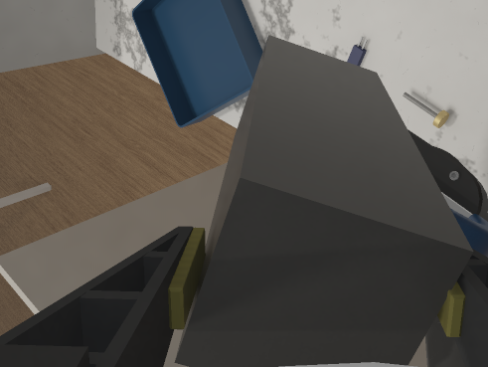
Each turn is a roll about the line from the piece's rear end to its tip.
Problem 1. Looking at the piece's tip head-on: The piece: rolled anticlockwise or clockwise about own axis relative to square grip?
anticlockwise
